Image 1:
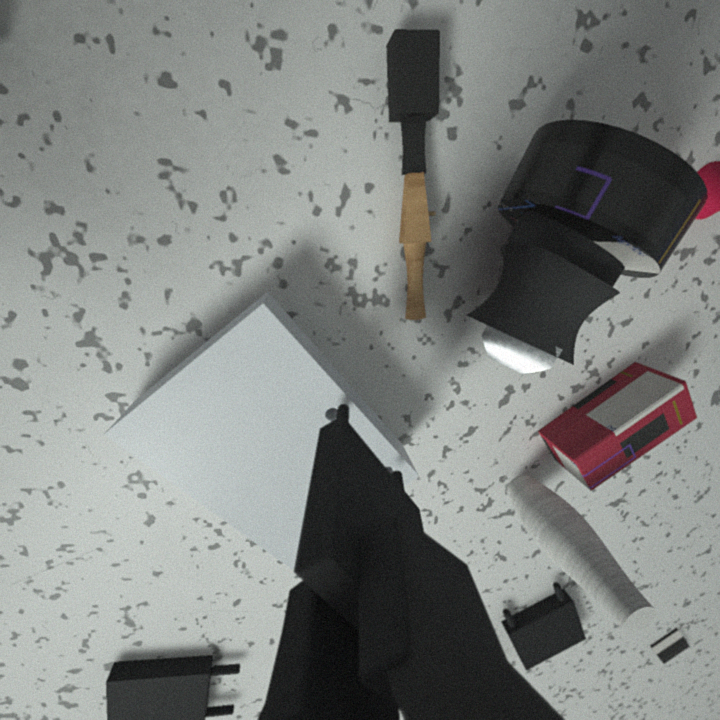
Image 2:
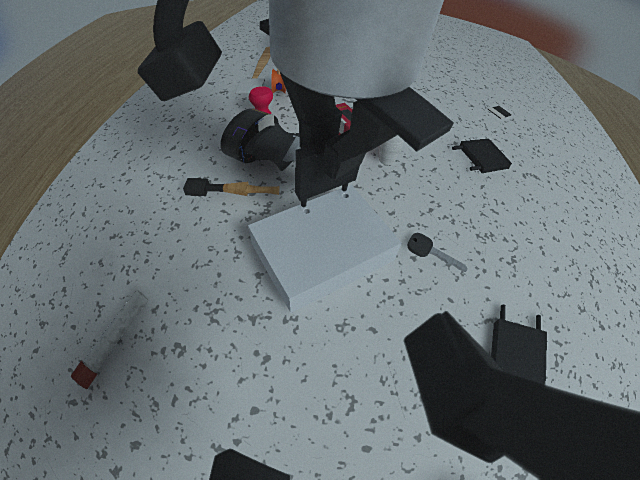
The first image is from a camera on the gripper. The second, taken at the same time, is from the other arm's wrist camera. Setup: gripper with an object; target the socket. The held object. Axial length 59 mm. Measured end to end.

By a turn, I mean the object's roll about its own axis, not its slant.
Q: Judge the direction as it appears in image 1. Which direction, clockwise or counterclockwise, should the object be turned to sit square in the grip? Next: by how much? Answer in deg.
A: 12 degrees counterclockwise
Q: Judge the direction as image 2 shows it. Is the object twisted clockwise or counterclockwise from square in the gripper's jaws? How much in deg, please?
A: 12 degrees clockwise
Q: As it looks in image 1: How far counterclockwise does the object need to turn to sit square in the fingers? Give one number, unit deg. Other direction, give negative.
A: +12
